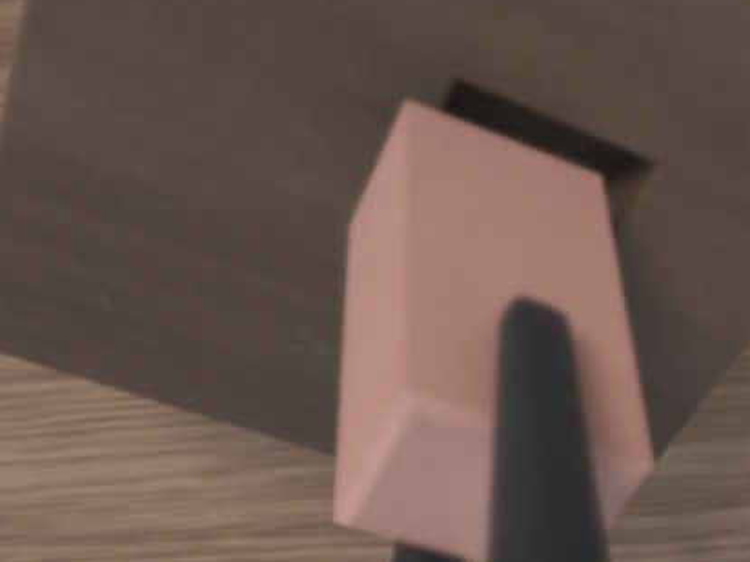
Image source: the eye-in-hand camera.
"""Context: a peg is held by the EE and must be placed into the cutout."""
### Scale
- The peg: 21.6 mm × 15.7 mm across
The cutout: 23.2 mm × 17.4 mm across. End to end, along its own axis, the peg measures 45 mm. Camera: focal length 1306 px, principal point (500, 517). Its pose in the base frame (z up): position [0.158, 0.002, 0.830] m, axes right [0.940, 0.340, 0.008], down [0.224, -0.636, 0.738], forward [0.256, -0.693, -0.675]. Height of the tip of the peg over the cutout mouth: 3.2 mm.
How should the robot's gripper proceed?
Tilt the peg's rear end 2 deg left, pivoting on its leading end. Move the peg 5.3 mm right and 1.8 mm away from the camera. Then slide it straight in.
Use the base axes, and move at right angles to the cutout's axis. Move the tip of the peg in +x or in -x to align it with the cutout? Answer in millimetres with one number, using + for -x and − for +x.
-5.6
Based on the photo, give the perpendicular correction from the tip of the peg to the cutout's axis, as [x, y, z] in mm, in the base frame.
[5.6, 0.2, 0.0]
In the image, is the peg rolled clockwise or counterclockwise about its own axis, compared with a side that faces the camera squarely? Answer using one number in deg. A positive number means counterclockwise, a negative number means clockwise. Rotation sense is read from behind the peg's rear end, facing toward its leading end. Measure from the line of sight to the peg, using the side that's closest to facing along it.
-27
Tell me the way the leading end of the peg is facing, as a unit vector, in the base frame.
[-0.03, -0.03, -1.00]
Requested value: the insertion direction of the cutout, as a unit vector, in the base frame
[0.00, 0.00, -1.00]
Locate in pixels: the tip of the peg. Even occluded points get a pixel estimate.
(473, 195)
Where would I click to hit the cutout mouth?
(524, 192)
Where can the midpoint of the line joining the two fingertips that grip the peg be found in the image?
(484, 391)
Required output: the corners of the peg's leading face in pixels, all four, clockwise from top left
(411, 106), (587, 175), (529, 275), (362, 215)
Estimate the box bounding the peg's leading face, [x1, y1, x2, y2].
[362, 106, 587, 275]
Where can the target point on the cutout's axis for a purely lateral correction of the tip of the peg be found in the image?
(524, 209)
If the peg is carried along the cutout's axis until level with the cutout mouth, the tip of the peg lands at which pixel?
(474, 178)
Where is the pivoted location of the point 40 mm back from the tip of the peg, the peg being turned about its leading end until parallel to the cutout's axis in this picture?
(471, 468)
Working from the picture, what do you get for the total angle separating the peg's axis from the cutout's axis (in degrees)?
2 deg
